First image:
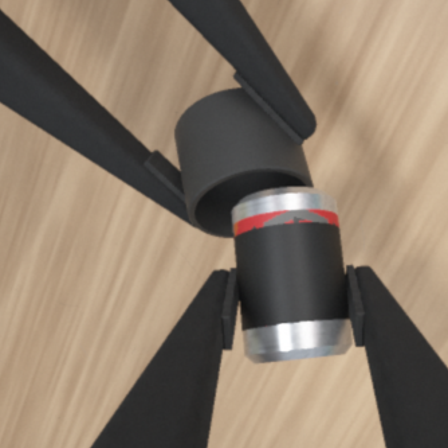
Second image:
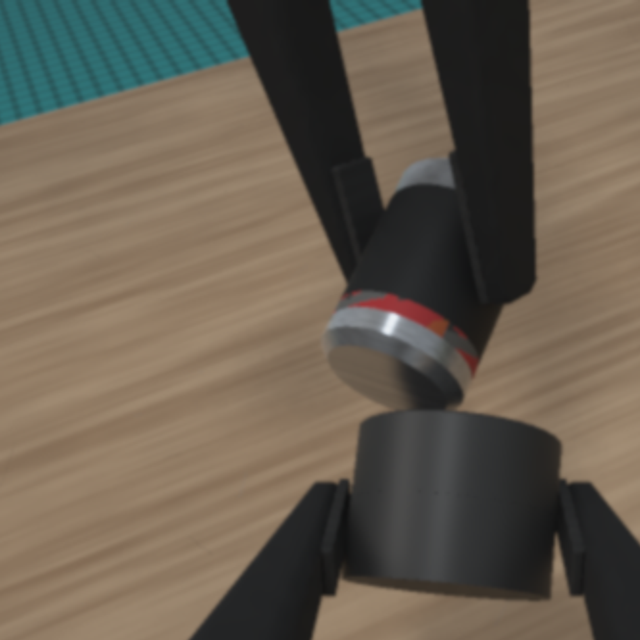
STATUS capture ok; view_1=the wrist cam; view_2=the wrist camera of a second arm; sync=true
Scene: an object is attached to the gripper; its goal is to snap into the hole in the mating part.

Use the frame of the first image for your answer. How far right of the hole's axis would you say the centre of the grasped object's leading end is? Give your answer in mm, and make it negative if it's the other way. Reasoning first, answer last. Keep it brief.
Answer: Leading end at (283, 199), hole at (252, 206)
Gap along the axis ≈ 6.5 mm
Pushed straight in, it lands at (277, 176)
Its miss has a component of 30.9 px right
Scale that way ≈ 4.16 px/mm
Offset = 30.9 / 4.16 = 7.4 mm
Answer: 7.4

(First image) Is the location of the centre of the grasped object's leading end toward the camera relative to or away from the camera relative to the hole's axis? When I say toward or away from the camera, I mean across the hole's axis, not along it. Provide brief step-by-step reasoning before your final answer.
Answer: The first image: leading end at (283, 199), hole at (252, 206)
The second image: leading end at (386, 382), hole at (460, 436)
Let g be the gap along the axis, d the offset away from the first image's camera, and s the offset to the right in the first image
s ≈ 7.4 mm
In the first image it looks 0.1 mm out along the axis: 0.86 g + 0.52 d - 0.01 s = 0.1
In the second image it looks 7.2 mm out along the axis: 0.97 g - 0.18 d - 0.14 s = 7.2
Solving: g = 6.5 mm, d = -10.5 mm
Answer: toward

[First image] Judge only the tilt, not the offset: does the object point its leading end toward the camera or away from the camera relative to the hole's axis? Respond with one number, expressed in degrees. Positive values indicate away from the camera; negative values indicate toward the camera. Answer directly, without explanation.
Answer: -16
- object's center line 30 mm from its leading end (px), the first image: (296, 331)
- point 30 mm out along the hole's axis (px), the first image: (278, 317)
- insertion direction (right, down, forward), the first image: [-0.23, -0.87, 0.44]
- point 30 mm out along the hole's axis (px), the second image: (477, 259)
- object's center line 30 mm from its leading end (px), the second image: (457, 230)
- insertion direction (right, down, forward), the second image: [-0.10, 0.97, -0.20]
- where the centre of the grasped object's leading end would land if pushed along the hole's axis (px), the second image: (382, 423)
